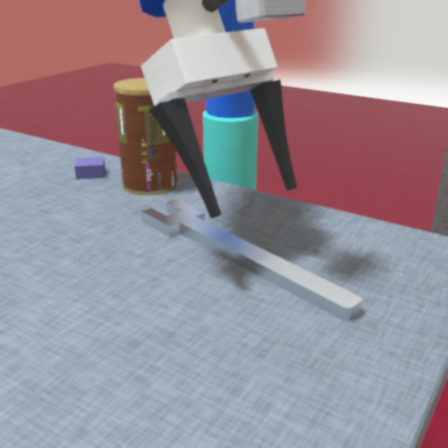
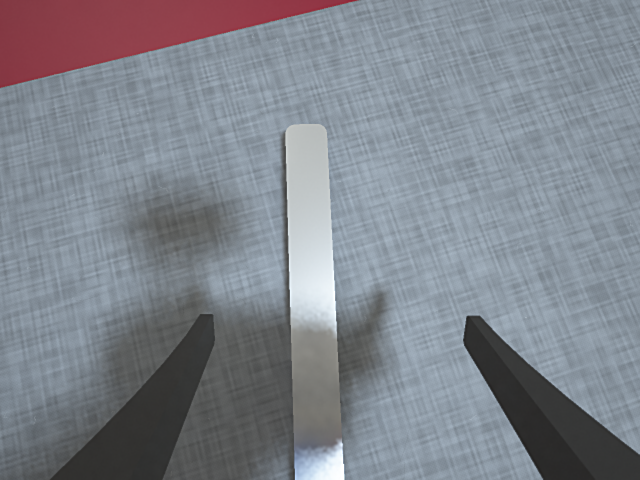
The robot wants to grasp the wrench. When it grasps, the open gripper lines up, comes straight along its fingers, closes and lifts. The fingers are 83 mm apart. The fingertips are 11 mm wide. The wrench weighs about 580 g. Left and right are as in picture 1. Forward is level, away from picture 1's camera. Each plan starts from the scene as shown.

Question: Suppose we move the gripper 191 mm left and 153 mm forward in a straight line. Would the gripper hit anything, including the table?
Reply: Yes

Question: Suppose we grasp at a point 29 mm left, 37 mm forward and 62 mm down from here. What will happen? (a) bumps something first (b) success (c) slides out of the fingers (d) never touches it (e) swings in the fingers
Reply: b

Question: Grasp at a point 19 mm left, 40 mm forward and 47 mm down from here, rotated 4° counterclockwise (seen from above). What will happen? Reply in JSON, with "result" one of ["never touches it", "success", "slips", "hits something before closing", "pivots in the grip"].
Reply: {"result": "never touches it"}

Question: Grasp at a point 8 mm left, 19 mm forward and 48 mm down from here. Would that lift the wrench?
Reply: No.

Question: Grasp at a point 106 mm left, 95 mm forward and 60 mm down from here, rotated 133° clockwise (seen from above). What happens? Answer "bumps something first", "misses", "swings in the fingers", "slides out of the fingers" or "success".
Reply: swings in the fingers

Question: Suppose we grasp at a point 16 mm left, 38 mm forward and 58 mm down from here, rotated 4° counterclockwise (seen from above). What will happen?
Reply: It's held firmly, and lifts cleanly.

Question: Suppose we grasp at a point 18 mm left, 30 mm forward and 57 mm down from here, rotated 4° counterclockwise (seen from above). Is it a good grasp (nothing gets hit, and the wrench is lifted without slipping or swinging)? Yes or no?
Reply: Yes

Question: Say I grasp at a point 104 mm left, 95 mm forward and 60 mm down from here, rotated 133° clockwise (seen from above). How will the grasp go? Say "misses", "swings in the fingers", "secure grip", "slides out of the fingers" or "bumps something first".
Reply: swings in the fingers

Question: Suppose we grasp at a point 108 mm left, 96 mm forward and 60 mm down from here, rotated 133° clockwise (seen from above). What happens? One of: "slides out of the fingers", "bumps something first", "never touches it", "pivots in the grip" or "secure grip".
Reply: pivots in the grip

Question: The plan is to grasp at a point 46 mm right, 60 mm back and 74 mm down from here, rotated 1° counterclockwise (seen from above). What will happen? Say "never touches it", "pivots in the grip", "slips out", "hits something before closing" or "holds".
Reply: hits something before closing
